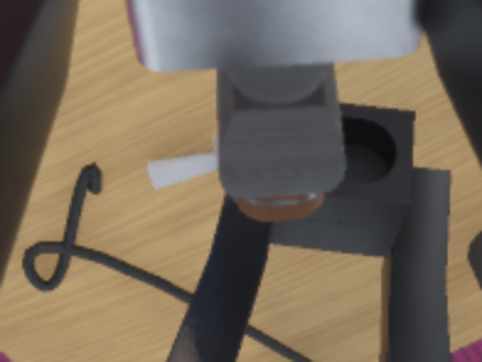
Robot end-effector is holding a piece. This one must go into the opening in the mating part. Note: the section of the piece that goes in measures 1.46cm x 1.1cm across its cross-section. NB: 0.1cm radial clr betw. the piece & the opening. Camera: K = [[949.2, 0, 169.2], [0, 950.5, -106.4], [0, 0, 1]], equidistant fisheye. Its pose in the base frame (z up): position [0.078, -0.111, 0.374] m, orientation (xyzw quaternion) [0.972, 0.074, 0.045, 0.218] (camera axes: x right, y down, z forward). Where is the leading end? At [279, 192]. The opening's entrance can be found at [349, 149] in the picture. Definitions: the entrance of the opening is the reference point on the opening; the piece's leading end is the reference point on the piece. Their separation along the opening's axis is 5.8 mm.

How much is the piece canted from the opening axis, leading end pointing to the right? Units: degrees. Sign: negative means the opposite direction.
4.4

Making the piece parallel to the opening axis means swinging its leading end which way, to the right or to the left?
Left

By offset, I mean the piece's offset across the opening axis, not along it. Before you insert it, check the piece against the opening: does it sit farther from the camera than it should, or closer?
Closer

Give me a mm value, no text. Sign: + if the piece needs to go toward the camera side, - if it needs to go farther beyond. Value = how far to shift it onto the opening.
-13.7

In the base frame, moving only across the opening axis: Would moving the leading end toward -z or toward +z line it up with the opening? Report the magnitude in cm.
-z, 0.90 cm

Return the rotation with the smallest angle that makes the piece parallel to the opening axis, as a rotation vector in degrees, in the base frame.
[2, 2, -4]

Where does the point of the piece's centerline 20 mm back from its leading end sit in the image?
[278, 126]

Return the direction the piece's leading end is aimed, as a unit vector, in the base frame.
[0.27, -0.91, -0.30]

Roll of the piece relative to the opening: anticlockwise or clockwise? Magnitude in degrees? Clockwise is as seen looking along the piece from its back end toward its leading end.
Anticlockwise, 10.3°

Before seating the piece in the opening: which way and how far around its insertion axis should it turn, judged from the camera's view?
clockwise 10.3°

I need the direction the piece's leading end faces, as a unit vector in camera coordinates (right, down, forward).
[0.10, 0.72, 0.69]

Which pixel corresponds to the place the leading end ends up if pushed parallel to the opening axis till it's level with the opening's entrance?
[277, 207]

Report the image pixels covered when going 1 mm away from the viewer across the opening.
5.0

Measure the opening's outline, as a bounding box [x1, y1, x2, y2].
[301, 116, 396, 183]

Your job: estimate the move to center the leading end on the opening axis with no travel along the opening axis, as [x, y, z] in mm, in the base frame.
[12.9, 6.2, -9.0]

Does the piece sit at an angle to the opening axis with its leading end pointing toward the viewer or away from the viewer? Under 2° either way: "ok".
ok

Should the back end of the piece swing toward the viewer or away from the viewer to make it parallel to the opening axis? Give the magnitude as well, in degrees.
Toward, 1.2°
